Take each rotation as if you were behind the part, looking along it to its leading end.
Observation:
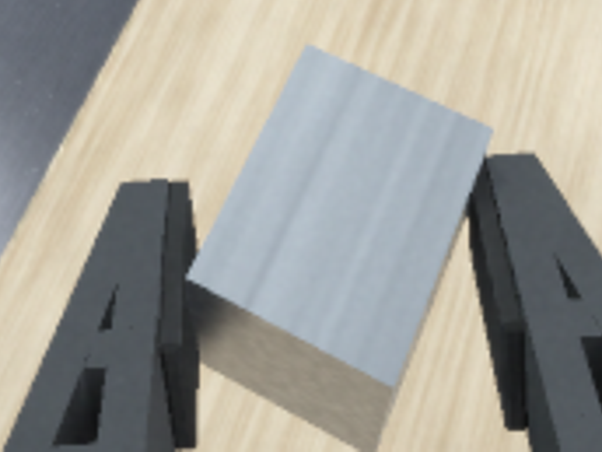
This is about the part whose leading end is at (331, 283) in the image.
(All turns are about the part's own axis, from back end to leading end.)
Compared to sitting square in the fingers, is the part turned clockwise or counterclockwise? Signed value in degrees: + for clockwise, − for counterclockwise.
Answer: 29
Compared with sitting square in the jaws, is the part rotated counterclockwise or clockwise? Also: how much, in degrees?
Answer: Clockwise, 29°
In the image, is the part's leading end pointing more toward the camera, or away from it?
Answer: Away
